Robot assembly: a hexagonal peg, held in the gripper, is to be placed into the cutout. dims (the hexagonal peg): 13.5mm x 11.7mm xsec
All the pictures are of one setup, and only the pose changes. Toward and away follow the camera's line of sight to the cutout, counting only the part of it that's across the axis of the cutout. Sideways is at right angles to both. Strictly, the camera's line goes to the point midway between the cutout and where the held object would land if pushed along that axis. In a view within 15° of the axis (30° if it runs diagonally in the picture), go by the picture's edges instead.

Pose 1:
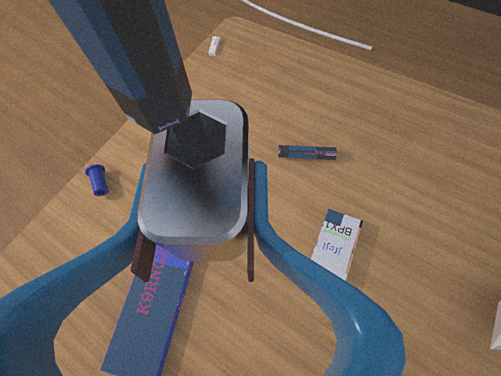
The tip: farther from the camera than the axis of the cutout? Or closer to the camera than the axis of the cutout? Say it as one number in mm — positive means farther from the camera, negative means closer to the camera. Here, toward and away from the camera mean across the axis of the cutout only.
+2.3
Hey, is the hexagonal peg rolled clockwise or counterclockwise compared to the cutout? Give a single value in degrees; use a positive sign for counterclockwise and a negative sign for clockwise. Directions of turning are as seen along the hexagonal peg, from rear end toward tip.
-2
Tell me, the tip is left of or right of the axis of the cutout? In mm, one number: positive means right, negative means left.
-4.4
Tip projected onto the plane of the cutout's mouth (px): [175, 136]
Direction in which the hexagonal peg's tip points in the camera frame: [0.00, 0.40, 0.92]

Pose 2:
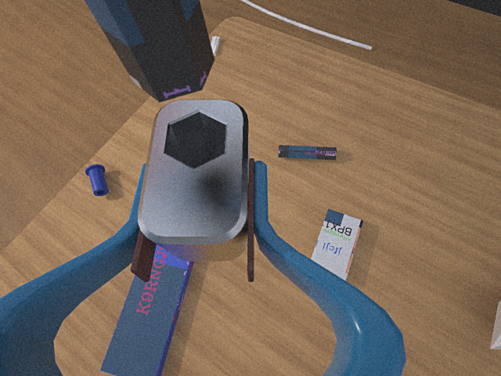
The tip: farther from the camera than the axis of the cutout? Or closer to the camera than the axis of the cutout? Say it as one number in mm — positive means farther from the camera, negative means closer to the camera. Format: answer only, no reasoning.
-1.8
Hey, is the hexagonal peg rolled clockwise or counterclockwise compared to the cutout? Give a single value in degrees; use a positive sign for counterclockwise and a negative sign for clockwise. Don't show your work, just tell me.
-13
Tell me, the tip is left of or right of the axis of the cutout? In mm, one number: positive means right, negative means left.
+0.3
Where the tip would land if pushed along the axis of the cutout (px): [199, 143]
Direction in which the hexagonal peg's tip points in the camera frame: [0.09, 0.46, 0.88]

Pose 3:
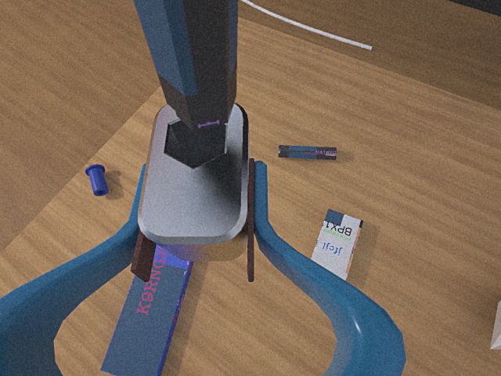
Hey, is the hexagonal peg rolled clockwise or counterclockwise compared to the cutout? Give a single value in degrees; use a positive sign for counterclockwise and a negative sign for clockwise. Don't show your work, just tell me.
-13
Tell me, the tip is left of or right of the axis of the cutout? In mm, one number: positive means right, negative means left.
+3.6
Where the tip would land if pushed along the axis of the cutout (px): [212, 136]
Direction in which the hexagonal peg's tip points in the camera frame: [-0.08, 0.39, 0.92]

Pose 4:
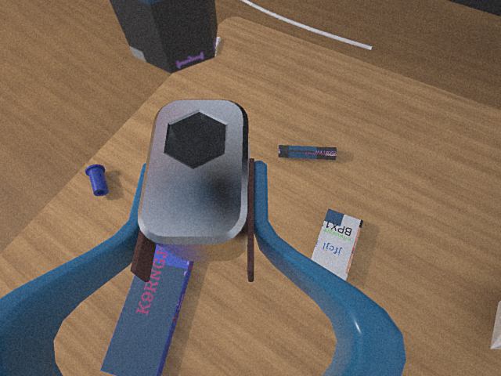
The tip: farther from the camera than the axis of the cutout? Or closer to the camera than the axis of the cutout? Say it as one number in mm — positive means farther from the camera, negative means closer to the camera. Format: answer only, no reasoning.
-0.8
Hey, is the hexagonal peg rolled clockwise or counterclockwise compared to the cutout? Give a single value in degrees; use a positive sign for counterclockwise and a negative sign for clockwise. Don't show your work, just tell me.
0
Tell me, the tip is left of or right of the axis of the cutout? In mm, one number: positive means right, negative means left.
+2.1
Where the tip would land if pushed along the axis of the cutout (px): [206, 137]
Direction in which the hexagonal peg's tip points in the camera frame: [-0.02, 0.44, 0.90]

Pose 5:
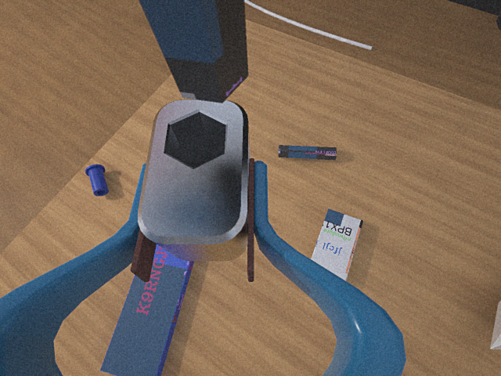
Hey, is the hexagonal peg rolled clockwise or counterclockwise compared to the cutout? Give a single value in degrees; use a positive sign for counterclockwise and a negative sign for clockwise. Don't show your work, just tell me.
+21
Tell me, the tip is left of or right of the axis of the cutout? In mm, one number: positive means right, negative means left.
+6.0
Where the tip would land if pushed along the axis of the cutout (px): [222, 136]
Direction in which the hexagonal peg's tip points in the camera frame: [0.00, 0.28, 0.96]

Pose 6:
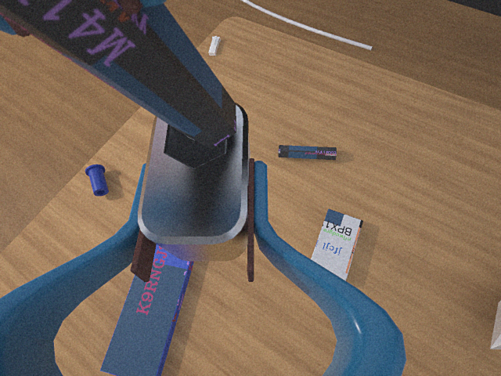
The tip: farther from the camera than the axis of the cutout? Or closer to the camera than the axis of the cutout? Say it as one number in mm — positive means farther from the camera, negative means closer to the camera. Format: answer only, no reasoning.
+1.8
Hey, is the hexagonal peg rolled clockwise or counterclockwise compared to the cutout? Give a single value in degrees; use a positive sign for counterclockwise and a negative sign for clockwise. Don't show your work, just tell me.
0
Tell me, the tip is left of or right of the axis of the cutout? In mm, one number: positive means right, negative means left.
+4.5
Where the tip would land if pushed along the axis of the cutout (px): [213, 126]
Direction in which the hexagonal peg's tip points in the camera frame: [0.22, 0.14, 0.97]

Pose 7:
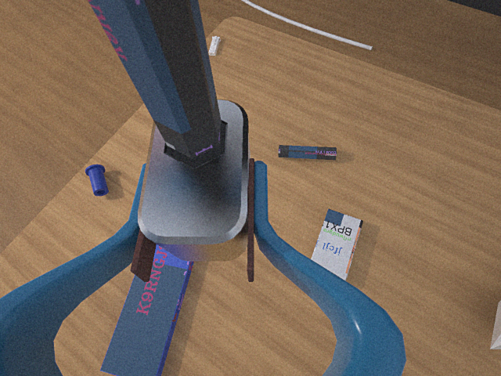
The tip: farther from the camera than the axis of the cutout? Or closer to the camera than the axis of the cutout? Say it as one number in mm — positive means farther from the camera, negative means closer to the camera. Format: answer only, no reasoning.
0.0
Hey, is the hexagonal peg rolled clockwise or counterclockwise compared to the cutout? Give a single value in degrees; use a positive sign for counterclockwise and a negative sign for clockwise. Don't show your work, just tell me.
0
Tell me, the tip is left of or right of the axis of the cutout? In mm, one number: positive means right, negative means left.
0.0
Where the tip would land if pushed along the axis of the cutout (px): [196, 137]
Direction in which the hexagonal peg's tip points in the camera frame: [0.00, 0.40, 0.92]

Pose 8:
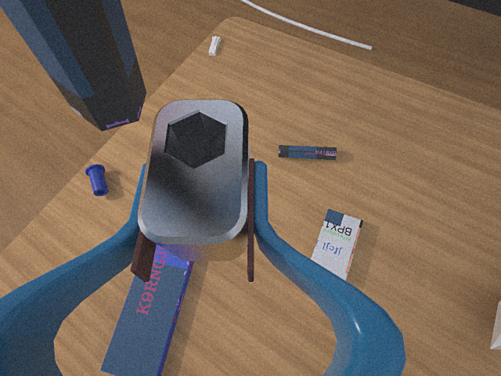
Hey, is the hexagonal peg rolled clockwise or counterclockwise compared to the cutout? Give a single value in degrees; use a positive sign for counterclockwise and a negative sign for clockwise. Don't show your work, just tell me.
-4
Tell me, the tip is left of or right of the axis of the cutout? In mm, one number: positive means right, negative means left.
-12.1
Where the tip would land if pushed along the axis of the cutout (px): [137, 138]
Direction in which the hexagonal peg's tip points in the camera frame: [-0.17, 0.36, 0.92]
